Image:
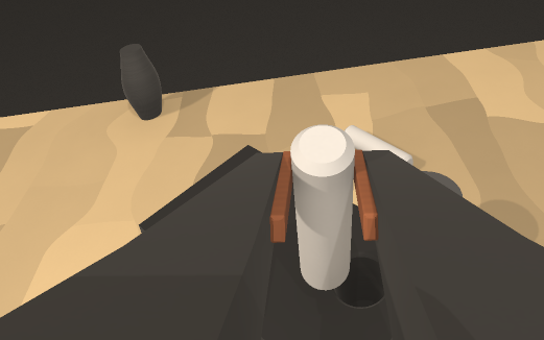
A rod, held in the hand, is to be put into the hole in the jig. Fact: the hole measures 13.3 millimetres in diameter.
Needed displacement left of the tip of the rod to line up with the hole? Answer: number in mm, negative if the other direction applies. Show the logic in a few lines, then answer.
Lower end at (325, 267), hole at (360, 278)
Gap along the axis ≈ 7.2 mm
Pushed straight in, it lands at (328, 288)
Its miss has a component of 33.1 px left
Scale that way ≈ 4.21 px/mm
Offset = 33.1 / 4.21 = 7.9 mm
Final answer: -7.9

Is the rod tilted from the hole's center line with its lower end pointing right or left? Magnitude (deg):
4° left

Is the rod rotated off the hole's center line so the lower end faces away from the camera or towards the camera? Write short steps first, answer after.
If it were straight, the rod would be seen about 38° from end-on
It's seen about 26° from end-on
Its upper end leans 38 - 26 = 12° towards the camera, so its lower end points away from the camera
Final answer: away

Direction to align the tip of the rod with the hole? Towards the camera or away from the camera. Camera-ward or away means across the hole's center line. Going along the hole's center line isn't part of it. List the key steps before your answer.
Lower end at (325, 267), hole at (360, 278)
Gap along the axis ≈ 7.2 mm
Pushed straight in, it lands at (328, 288)
Its miss has a component of 5.7 px towards the camera
Scale that way ≈ 3.85 px/mm
Offset = 5.7 / 3.85 = 1.5 mm
Final answer: away

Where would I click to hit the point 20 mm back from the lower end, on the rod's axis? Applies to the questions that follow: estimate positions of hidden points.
(324, 220)

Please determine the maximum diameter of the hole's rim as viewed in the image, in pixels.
55

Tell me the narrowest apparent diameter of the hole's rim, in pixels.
50

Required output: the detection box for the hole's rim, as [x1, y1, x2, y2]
[332, 254, 388, 305]

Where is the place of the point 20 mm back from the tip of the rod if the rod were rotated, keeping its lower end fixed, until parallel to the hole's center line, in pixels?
(315, 203)

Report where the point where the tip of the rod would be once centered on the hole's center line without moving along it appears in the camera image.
(358, 257)
